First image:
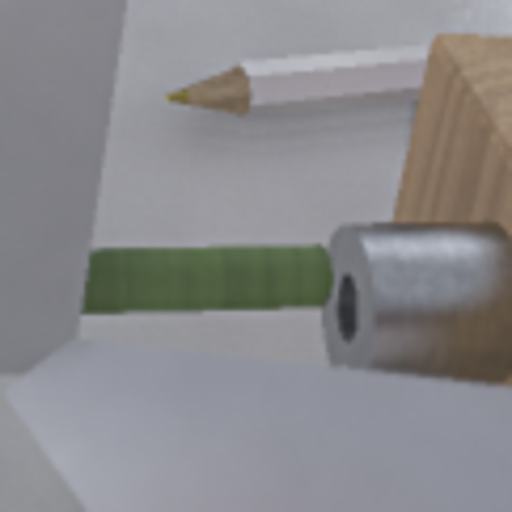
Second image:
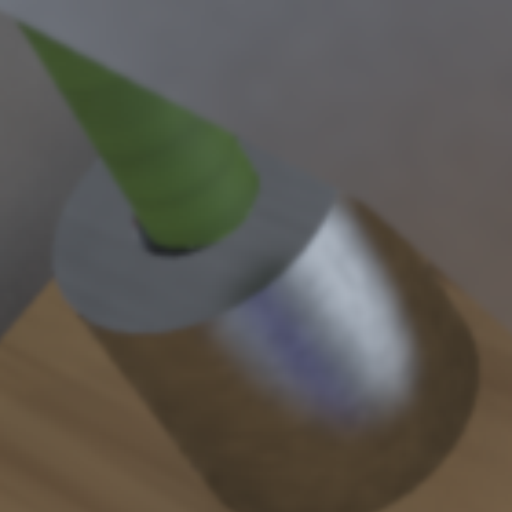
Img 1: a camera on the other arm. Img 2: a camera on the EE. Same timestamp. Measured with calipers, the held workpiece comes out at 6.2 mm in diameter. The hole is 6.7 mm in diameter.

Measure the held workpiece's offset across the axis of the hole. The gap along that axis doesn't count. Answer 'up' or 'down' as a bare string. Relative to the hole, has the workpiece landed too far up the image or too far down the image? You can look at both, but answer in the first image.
up
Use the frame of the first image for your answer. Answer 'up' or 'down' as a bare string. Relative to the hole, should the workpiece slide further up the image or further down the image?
down
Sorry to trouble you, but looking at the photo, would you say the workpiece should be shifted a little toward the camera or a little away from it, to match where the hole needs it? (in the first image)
away
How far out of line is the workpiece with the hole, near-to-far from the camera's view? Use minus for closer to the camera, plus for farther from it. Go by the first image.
-4.8 mm
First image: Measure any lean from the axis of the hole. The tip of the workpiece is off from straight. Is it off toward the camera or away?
toward
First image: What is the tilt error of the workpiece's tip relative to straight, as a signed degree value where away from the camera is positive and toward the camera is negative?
-7°
